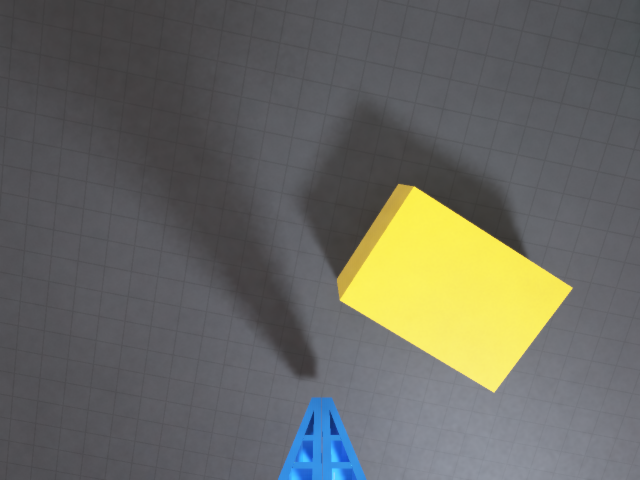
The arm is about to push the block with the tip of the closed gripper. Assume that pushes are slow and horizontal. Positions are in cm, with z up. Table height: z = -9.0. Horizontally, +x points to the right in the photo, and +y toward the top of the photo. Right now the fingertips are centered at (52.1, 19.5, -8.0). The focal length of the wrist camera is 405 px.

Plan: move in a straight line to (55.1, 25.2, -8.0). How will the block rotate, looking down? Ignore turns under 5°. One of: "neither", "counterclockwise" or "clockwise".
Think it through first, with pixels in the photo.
The push goes from (321, 407) to (403, 263).
In the photo, it goes mostly up.
The center of mass is at (444, 283).
The push's line passes left of the center of mass.
Pushing up, left of the center of mass, turns it clockwise.
Answer: clockwise
